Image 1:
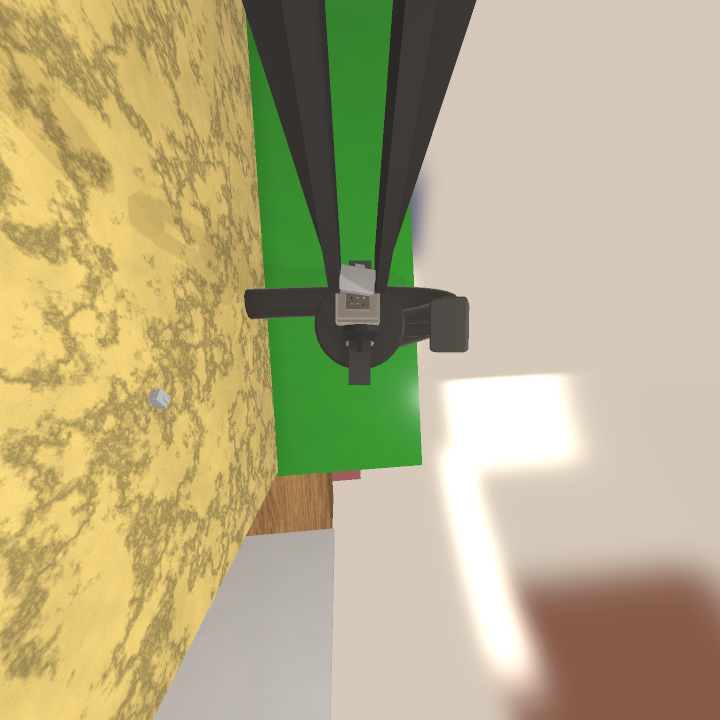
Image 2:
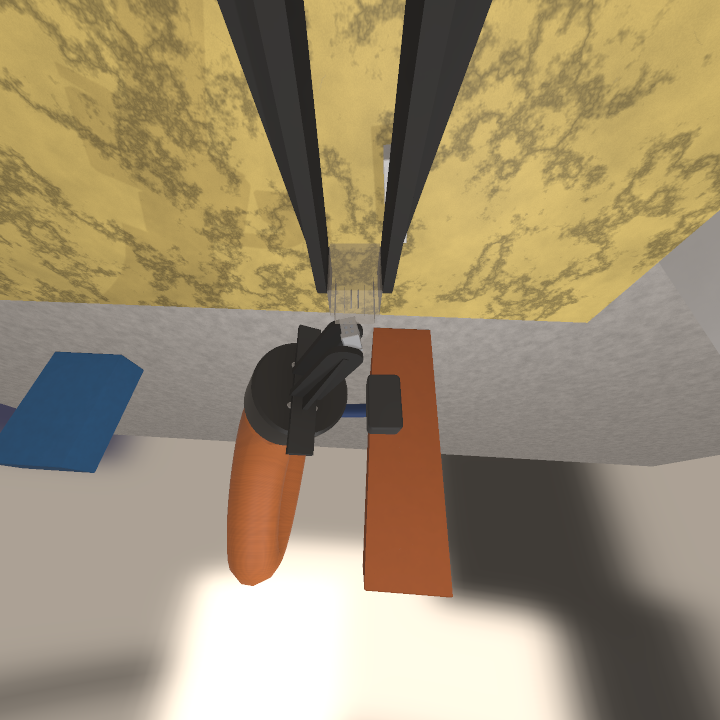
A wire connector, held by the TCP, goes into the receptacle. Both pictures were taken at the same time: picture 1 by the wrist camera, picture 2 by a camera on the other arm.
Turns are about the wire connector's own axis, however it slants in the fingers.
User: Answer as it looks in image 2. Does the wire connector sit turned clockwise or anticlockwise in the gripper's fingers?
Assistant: Anticlockwise
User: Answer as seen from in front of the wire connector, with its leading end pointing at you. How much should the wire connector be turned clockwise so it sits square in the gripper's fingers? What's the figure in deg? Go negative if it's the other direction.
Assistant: 9
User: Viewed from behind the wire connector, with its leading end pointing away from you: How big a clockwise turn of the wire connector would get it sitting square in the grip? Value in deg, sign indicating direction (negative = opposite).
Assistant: -9
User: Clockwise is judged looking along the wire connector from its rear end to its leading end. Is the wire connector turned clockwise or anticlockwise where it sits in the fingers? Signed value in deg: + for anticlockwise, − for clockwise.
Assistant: -9
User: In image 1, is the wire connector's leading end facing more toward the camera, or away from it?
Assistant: Away
